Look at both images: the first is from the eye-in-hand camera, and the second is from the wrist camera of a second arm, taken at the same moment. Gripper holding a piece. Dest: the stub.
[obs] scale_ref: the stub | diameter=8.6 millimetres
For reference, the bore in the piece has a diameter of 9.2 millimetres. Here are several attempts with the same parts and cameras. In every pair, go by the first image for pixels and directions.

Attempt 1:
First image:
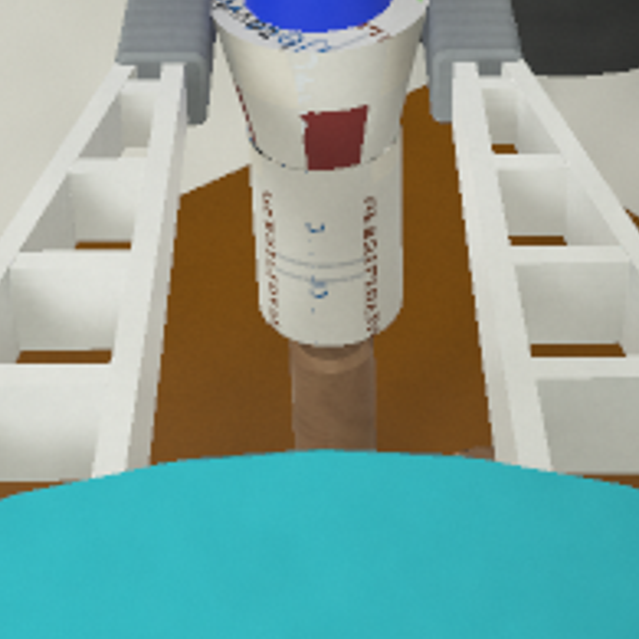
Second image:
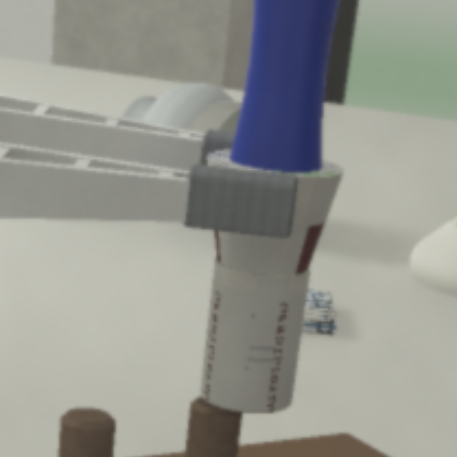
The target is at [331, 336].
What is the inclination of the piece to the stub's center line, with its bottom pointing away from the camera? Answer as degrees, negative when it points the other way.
0
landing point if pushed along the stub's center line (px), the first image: [331, 306]
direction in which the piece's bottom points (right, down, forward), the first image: [0.03, 0.88, 0.48]

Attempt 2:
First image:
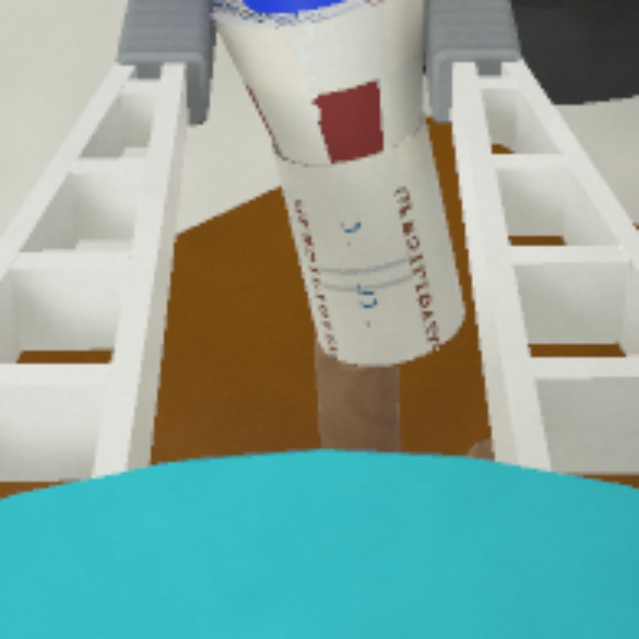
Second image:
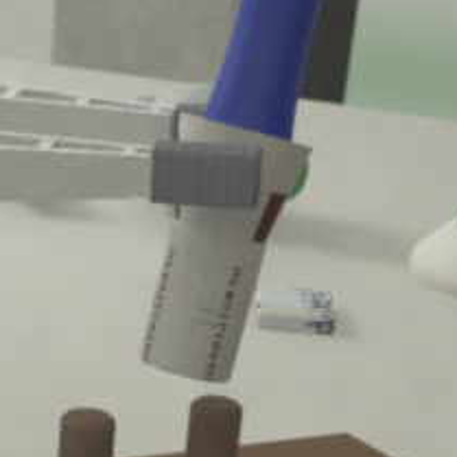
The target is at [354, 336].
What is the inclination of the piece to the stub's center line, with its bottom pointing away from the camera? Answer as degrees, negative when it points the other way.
-8
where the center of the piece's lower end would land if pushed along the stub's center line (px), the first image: [394, 370]
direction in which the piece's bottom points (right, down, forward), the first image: [0.20, 0.93, 0.30]

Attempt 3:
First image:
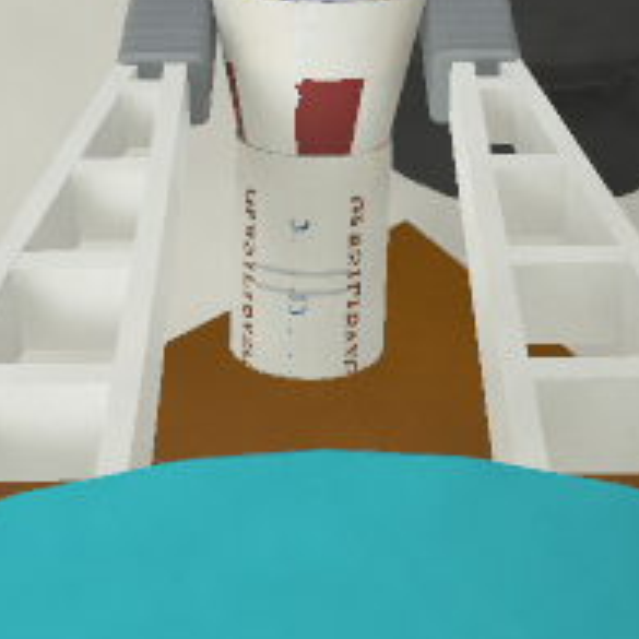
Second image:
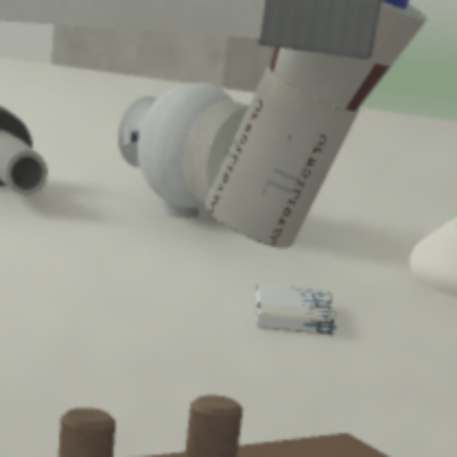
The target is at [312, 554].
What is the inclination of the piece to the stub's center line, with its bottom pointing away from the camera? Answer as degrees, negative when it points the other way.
-19
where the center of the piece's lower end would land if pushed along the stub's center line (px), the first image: [308, 542]
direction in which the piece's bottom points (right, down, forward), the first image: [-0.04, 0.98, 0.19]

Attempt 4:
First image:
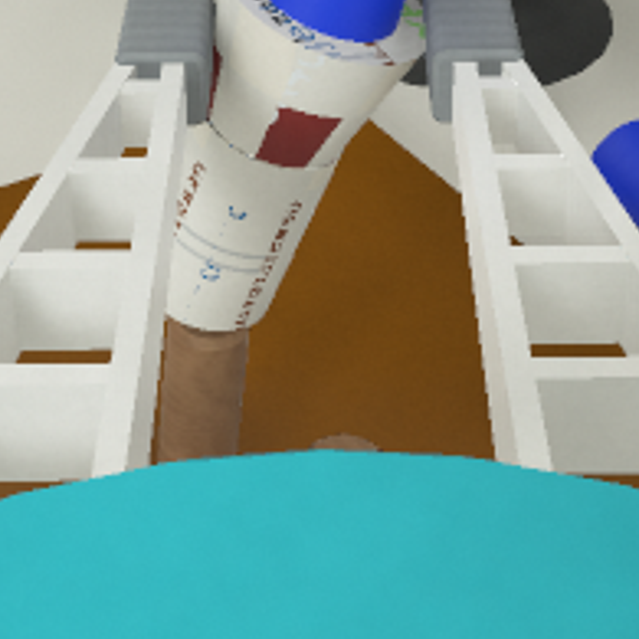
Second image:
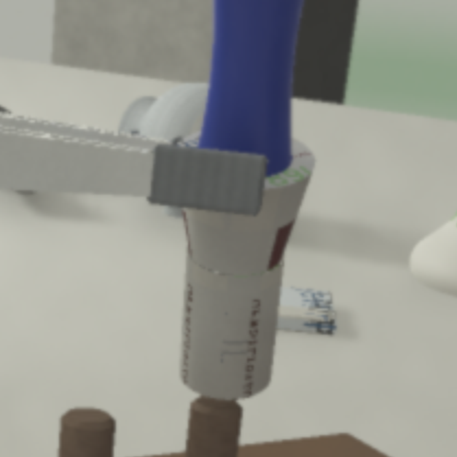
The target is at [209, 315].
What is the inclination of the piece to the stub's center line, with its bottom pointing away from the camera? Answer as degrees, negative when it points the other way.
1
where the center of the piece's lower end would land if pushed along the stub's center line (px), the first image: [198, 310]
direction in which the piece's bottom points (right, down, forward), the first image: [-0.37, 0.81, 0.46]

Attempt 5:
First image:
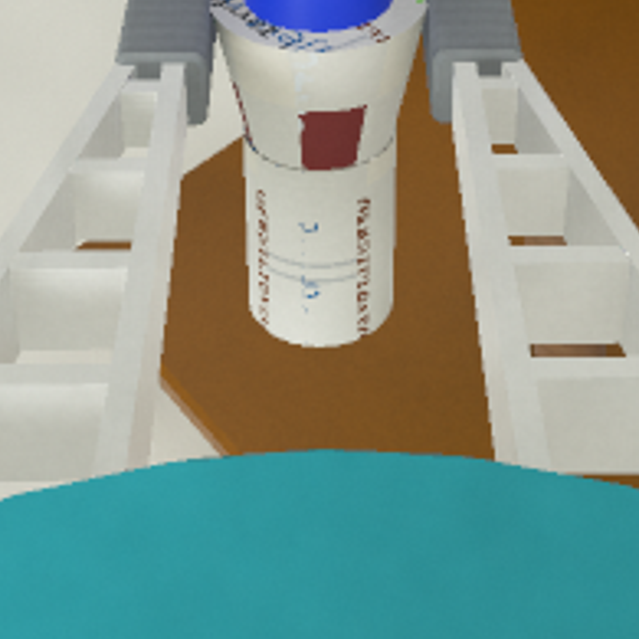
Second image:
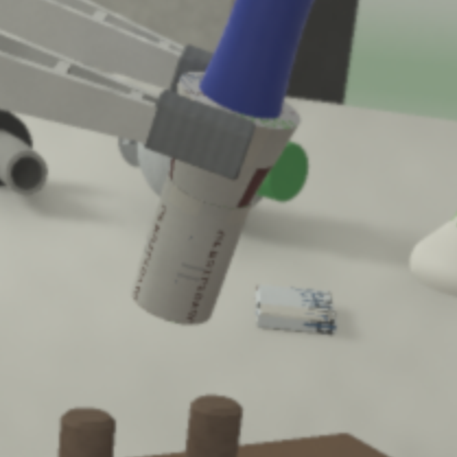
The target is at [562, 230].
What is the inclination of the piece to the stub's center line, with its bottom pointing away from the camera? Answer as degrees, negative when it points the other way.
-13
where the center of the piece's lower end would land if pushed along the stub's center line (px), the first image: [332, 342]
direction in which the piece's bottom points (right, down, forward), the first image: [0.00, 0.88, 0.48]

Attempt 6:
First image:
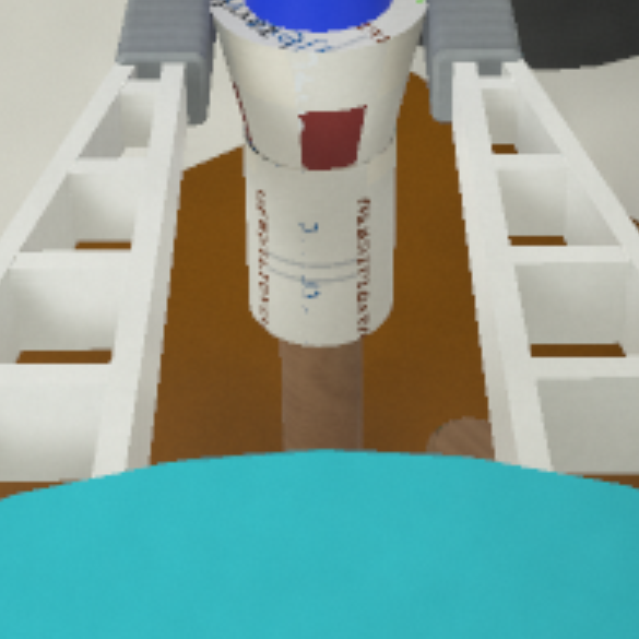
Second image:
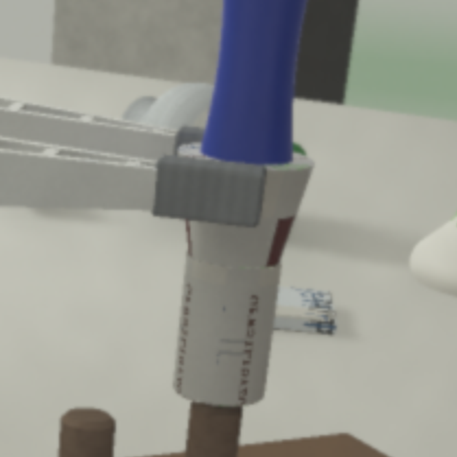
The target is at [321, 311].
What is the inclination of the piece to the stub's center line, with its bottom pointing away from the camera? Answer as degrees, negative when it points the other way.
0
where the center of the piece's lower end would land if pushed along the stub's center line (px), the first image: [321, 311]
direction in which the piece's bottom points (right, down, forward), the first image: [0.00, 0.88, 0.48]
